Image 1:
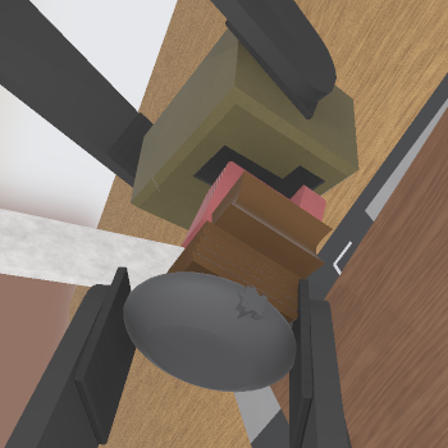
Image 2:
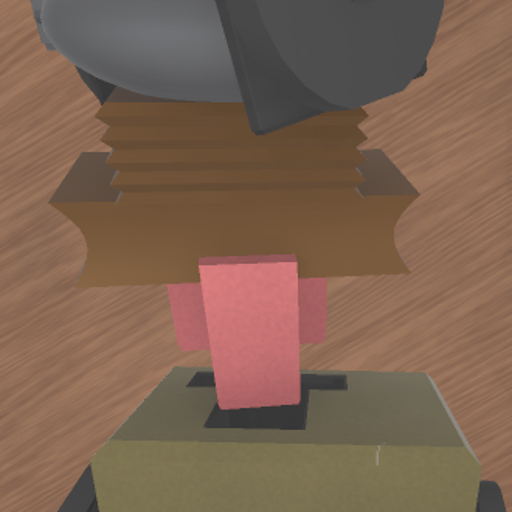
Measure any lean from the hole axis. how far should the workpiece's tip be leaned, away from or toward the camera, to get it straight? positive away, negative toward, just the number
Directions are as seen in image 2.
-16°

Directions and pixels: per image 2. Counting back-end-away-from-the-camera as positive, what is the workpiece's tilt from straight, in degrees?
-16 degrees

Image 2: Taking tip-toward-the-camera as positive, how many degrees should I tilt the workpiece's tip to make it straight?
16 degrees

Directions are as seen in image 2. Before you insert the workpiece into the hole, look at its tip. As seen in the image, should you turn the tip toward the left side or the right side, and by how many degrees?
The left side, 2 degrees

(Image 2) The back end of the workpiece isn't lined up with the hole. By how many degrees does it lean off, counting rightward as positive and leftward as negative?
-2°

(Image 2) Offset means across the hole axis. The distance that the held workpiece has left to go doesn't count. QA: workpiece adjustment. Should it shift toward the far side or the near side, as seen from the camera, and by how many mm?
Near side, 2.4 mm

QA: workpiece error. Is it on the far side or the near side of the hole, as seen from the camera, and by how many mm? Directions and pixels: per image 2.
Far side, 2.4 mm

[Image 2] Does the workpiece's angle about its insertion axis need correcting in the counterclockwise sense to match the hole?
No.

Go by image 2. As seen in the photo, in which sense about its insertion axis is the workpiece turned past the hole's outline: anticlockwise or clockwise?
anticlockwise

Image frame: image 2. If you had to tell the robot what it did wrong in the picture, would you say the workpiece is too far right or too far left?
I'd say it's too far left.

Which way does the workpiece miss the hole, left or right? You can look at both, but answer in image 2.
left
